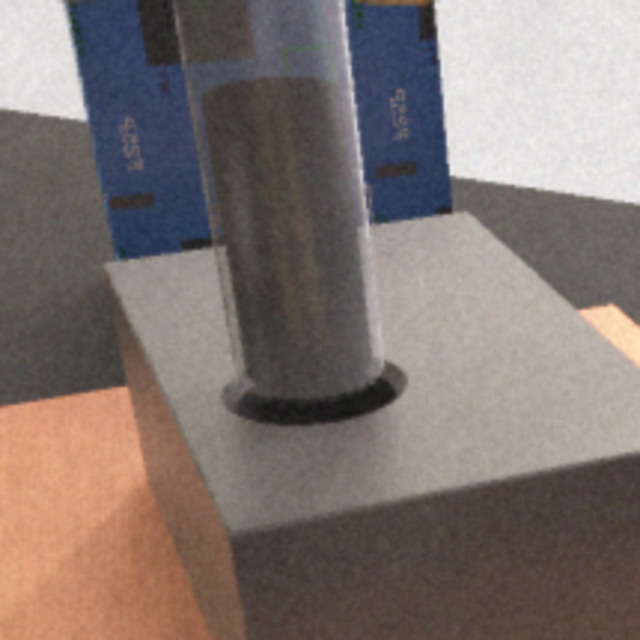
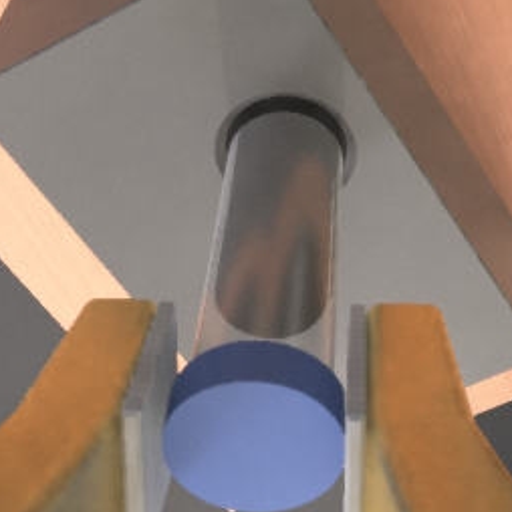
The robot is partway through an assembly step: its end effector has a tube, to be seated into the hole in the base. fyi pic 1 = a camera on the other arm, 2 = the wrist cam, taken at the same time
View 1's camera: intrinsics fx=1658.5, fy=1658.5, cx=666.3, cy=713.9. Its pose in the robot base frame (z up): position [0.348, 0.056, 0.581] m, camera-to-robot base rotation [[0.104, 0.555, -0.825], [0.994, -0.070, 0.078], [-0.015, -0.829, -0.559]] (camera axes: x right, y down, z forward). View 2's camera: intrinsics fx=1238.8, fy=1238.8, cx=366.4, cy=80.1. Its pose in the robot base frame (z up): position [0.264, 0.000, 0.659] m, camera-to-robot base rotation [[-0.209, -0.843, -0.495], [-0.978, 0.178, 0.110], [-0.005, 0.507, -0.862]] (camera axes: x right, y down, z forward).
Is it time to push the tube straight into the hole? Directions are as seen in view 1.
Yes. It's lined up and straight, so slide it straight in.
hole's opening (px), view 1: (315, 387)
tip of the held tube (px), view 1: (311, 378)
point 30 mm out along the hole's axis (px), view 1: (276, 115)
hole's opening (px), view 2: (285, 153)
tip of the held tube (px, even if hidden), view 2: (286, 156)
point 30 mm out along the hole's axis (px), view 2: (271, 285)
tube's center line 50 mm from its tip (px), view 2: (258, 407)
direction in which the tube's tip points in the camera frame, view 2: [0.01, -0.51, 0.86]
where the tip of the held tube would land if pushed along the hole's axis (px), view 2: (286, 151)
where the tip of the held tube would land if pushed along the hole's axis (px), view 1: (313, 388)
